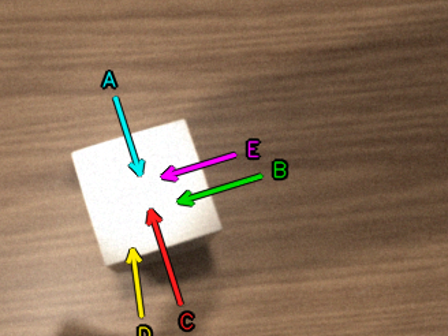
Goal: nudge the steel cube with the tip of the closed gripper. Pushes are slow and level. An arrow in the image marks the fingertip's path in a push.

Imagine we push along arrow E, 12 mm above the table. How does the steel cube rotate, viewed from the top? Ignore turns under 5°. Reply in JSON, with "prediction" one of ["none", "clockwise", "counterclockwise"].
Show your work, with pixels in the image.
The push goes from (234, 154) to (163, 176).
In the image, it goes mostly left.
The center of mass is at (147, 203). Projected to the push's height, it's at (148, 208).
The push's line passes above the center of mass.
Pushing left, above the center of mass, turns it counterclockwise.
Answer: {"prediction": "counterclockwise"}
